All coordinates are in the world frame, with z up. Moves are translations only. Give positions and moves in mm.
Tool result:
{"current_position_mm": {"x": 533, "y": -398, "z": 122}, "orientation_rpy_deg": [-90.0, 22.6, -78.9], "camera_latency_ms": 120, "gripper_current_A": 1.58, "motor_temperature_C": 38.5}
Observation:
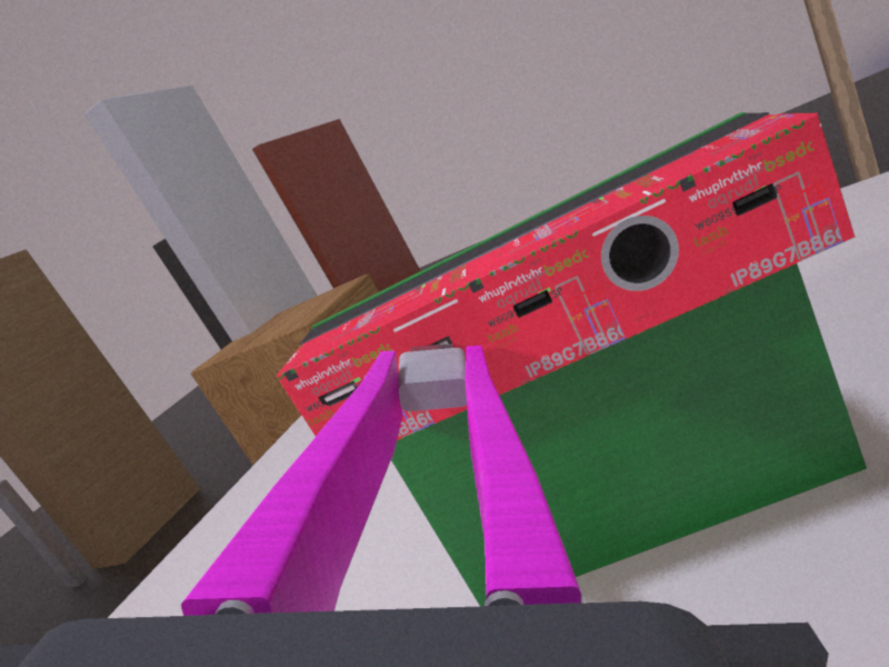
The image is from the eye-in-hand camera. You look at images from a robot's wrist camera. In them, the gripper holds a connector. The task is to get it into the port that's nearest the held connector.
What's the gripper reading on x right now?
533 mm

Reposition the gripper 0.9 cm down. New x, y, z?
{"x": 533, "y": -398, "z": 113}

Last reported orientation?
[-90.0, 22.6, -78.9]
